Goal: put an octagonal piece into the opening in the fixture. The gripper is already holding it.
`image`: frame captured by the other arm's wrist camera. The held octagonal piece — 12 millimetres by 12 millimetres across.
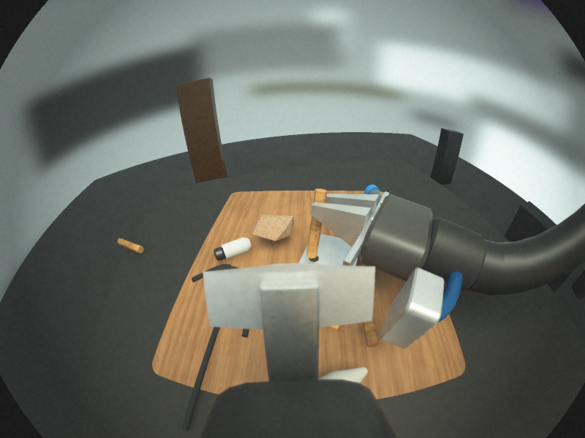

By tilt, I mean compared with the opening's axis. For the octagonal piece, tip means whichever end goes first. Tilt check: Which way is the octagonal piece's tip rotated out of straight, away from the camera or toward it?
The tip is rotated 13° toward the camera.
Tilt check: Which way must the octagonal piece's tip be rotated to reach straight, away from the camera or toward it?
The tip must be rotated 13° away from the camera.
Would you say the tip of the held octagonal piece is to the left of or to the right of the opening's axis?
Left
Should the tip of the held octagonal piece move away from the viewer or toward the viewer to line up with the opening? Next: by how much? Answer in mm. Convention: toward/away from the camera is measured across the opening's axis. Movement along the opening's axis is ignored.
1.7 mm away
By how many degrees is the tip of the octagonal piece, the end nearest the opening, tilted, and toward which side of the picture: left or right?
6° to the left
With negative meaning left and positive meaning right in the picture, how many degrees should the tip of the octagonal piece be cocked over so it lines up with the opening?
6°
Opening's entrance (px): (313, 258)
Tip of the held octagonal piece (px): (311, 255)
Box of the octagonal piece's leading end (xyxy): [306, 252, 316, 258]
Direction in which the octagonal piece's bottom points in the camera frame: [-0.09, 0.90, 0.42]
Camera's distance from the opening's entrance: 25.6 cm
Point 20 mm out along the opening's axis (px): (314, 246)
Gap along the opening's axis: 6.6 mm
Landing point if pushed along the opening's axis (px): (311, 259)
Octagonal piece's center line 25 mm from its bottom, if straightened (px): (311, 240)
